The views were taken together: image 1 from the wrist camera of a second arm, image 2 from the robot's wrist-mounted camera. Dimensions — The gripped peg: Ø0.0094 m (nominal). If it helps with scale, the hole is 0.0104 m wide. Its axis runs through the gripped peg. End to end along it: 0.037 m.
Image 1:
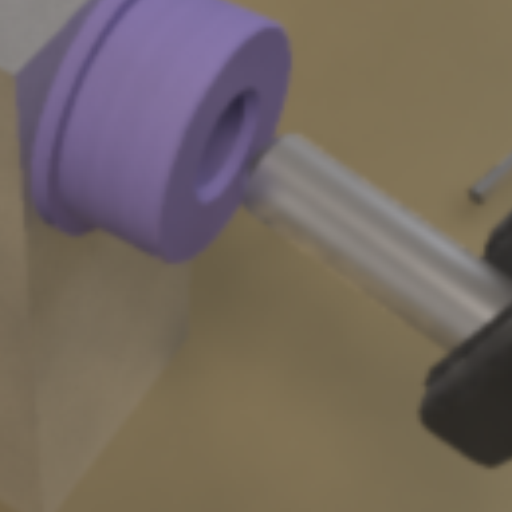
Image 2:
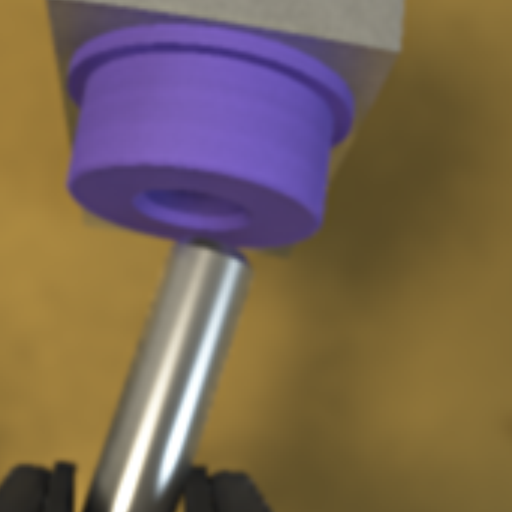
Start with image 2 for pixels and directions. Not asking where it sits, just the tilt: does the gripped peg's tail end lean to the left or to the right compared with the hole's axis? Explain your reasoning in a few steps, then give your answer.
Tip at (216, 248)
20 mm back along its center line: (156, 428)
If it were straight, that would be at (187, 435)
The difference has a component of 31.0 px to the left
At about 9.75 px/mm, that's 31.0 / 9.75 = 3.2 mm
Its tail end leans asin(3.2 / 20) = 9° that way, so its tip points to the right
Answer: Left

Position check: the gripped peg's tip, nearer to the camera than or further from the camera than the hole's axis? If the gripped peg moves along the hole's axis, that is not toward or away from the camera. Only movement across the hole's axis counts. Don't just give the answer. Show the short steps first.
Image 2: tip at (216, 248), hole at (192, 210)
Image 1: tip at (261, 164), hole at (228, 145)
Let g be the gap along the axis, d the offset away from image 2's camera, and s the offset to the right in image 2
s ≈ 3.0 mm
In image 2 it looks 3.5 mm out along the axis: 0.96 g + 0.3 d = 3.5
In image 1 it looks 0.3 mm across the axis (down is positive): 0.62 d - 0.79 s = 0.3
Solving: g = 2.3 mm, d = 4.3 mm
Answer: Further

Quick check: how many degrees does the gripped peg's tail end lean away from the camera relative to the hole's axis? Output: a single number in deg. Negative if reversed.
3

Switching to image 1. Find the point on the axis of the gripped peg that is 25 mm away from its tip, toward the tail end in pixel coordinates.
(466, 308)

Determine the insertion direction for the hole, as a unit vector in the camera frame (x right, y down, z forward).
[-0.83, -0.36, 0.44]

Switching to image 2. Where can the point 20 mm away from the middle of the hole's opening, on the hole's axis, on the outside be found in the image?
(162, 403)

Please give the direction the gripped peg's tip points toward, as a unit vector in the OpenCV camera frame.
[0.31, -0.94, 0.16]

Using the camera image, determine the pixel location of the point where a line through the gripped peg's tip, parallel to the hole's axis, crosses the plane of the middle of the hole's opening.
(219, 226)

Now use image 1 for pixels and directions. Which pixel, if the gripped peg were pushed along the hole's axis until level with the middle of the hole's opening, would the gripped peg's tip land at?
(241, 155)

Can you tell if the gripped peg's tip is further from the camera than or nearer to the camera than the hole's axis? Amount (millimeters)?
Further, 5.3 mm

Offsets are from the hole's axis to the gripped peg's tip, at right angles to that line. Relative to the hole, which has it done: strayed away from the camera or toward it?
away

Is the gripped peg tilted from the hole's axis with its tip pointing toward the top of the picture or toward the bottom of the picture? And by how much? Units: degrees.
Up, 9°

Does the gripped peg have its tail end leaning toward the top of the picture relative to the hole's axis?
No
